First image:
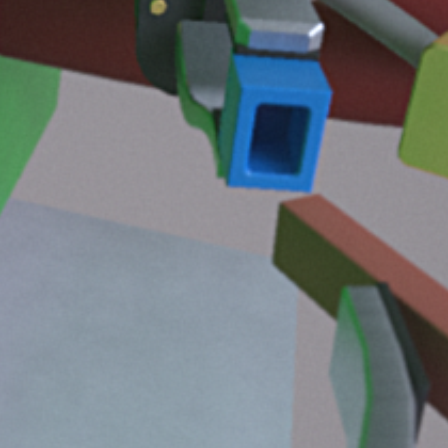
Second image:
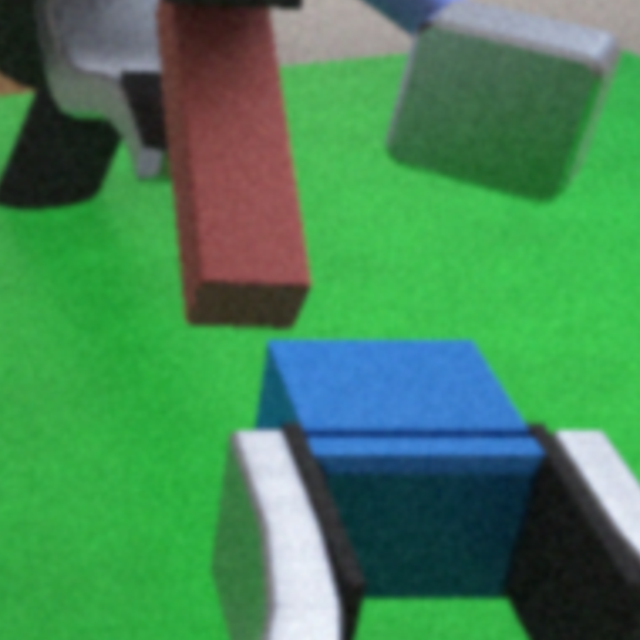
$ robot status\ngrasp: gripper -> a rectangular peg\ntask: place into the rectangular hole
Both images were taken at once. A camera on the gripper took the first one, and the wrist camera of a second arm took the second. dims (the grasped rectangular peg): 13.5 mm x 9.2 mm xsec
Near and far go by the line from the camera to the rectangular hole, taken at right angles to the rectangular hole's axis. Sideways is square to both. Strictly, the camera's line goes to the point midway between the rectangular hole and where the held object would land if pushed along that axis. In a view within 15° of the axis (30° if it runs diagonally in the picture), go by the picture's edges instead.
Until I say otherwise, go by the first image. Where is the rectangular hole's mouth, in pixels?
[277, 141]
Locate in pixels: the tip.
[295, 229]
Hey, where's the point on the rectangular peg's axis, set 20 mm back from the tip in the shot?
[360, 282]
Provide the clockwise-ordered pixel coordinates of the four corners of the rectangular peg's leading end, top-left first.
[278, 201], [320, 192], [311, 255], [270, 265]
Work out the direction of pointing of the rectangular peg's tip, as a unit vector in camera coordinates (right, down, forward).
[-0.43, -0.49, 0.76]
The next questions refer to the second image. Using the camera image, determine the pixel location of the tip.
[247, 306]
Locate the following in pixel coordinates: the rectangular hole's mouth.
[355, 409]
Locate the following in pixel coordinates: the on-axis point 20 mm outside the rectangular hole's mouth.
[315, 323]
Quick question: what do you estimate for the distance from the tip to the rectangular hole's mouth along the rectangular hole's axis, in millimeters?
20
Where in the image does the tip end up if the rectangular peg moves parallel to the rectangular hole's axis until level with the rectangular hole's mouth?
[282, 392]
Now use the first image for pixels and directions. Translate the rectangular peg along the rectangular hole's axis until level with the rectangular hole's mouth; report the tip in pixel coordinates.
[281, 180]
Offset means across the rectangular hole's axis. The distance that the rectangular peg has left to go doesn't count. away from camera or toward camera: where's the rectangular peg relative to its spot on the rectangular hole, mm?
away from camera, 9 mm
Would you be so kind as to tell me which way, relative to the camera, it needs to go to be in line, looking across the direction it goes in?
Toward the camera
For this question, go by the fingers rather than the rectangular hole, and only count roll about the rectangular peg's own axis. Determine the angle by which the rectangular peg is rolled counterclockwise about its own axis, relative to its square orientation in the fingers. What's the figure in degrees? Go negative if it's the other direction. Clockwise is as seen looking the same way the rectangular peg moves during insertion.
0
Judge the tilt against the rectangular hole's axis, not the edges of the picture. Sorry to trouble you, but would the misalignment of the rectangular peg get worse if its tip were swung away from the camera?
No
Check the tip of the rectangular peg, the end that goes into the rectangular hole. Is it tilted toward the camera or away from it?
Toward the camera
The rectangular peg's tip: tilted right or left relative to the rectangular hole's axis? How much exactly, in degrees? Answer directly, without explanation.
24° left
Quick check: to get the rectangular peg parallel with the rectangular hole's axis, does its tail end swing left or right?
Left
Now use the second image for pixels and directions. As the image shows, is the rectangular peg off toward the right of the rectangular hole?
No
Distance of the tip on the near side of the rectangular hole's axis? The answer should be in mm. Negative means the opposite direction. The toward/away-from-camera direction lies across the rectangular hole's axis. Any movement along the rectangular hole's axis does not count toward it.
6
